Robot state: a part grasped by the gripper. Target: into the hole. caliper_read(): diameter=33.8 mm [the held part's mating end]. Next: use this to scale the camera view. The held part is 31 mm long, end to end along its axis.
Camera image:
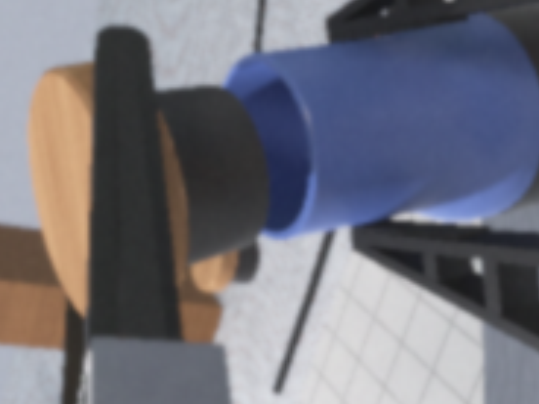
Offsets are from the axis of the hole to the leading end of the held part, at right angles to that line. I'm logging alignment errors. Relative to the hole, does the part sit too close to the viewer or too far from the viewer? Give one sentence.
It sits too close to the viewer.

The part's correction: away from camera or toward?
Away from the camera.

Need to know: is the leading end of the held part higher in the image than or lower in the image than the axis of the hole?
Lower
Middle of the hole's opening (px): (260, 147)
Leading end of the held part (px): (222, 166)
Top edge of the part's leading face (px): (205, 85)
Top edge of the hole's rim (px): (245, 63)
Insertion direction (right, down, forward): [0.94, -0.16, 0.31]
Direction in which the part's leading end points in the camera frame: [0.92, -0.19, 0.34]
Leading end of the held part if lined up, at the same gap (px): (210, 156)
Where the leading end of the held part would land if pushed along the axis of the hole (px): (273, 157)
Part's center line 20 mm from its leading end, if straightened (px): (125, 183)
